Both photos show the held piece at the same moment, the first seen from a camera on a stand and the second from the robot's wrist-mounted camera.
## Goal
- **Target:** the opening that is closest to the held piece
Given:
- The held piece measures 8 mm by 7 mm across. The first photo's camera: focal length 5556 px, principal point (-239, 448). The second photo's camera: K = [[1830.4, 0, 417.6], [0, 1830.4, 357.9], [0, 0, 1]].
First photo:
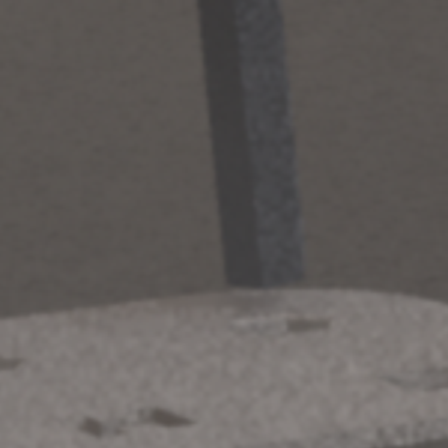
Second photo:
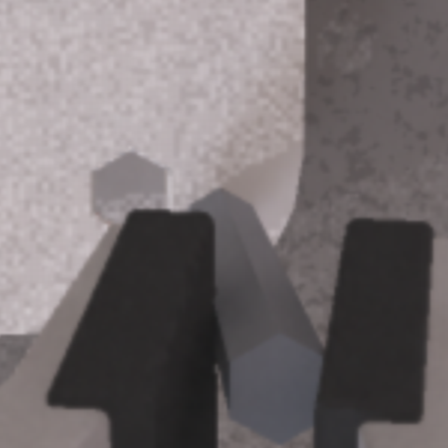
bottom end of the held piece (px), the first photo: (266, 274)
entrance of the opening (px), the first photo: (281, 324)
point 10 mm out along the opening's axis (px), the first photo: (275, 212)
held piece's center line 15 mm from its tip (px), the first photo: (250, 116)
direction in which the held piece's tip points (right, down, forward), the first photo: [0.13, 0.93, 0.36]
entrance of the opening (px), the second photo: (131, 192)
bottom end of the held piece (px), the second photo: (220, 223)
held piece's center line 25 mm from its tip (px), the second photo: (234, 261)
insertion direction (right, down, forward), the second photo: [-0.29, -0.32, 0.90]
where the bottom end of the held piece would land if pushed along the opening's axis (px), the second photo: (215, 216)
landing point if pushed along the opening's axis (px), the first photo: (268, 305)
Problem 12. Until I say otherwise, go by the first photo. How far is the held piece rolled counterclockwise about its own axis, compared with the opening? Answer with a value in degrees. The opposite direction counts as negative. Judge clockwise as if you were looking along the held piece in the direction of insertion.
0.0
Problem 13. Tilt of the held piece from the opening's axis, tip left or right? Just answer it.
right
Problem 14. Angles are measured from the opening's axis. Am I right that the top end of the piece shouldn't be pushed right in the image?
No
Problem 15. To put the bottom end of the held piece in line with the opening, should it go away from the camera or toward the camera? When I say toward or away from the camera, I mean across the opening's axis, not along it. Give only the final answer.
toward
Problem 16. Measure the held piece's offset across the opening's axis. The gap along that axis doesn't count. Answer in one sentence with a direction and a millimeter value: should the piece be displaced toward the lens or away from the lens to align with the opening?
It should be displaced 10 mm toward the lens.
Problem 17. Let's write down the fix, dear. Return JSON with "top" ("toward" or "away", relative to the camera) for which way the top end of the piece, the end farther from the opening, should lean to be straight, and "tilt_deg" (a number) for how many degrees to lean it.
{"top": "away", "tilt_deg": 9.8}
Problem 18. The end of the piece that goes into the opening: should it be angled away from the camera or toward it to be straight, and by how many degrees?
Toward the camera, 9.8°
